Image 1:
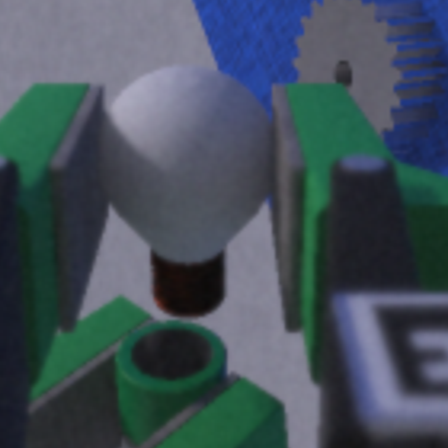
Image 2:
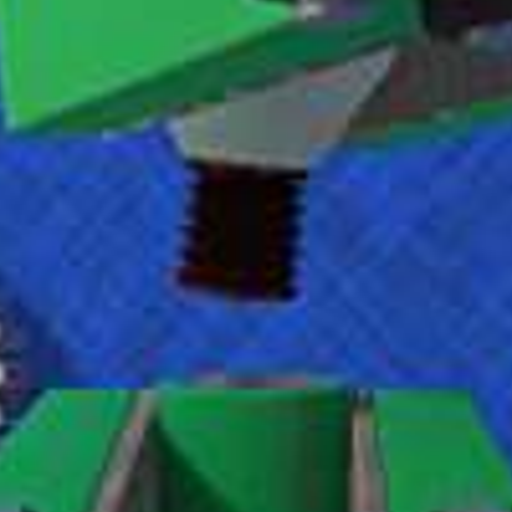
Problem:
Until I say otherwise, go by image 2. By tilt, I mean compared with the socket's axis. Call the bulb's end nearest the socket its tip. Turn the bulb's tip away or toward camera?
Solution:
toward
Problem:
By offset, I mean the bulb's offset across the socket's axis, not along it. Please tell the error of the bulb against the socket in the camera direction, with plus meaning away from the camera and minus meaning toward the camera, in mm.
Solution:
+6 mm
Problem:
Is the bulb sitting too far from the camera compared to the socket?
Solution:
Yes
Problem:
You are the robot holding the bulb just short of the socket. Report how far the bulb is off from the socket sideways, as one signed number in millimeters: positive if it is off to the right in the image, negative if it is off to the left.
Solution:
-2 mm
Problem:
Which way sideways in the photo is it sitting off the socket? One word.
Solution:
left
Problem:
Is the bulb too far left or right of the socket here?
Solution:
left
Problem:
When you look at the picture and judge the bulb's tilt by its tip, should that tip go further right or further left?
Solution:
The tip should go further right.
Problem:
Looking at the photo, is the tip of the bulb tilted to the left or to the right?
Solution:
To the left.
